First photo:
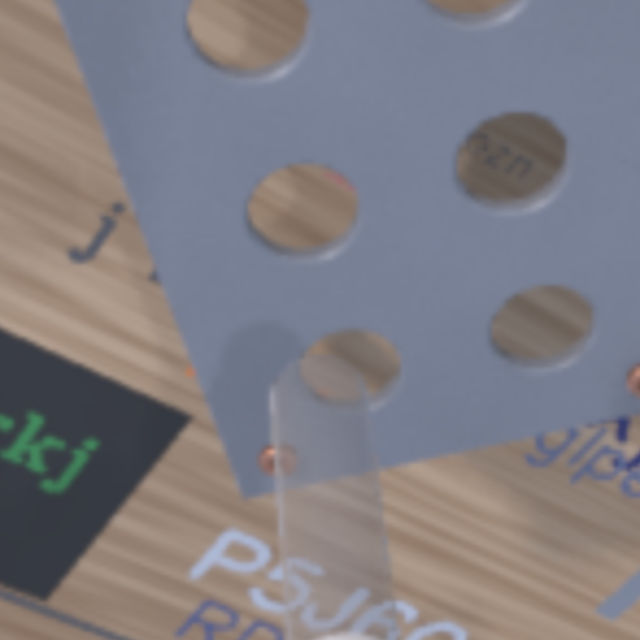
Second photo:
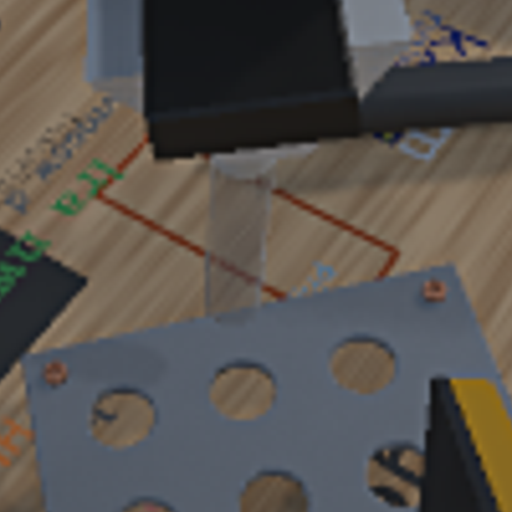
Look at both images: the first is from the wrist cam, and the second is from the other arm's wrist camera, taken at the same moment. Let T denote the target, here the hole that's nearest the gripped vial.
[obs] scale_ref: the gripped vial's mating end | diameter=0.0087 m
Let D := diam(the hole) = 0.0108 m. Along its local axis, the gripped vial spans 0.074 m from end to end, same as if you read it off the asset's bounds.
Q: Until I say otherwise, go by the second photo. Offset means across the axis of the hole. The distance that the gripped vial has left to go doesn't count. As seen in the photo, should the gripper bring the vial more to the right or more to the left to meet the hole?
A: It should bring it more to the right.
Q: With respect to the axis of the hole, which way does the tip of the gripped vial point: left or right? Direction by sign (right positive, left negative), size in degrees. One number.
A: -4.8
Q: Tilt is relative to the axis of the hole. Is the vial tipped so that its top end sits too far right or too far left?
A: right
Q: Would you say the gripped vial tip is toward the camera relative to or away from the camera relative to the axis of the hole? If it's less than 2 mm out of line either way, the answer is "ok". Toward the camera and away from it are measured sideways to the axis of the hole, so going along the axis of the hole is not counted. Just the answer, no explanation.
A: ok
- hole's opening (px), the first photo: (304,214)
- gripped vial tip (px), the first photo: (318,391)
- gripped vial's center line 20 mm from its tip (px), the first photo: (332,535)
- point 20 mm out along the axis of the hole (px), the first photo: (316,346)
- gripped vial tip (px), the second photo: (231,304)
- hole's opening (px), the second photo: (242,389)
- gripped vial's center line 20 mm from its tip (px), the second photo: (237,226)
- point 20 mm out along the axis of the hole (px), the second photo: (238,324)
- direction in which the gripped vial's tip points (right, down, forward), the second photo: [0.00, 0.66, 0.75]
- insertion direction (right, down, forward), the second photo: [0.08, 0.66, 0.75]
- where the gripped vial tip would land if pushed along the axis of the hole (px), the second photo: (237,388)
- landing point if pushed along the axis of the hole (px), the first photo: (302,221)
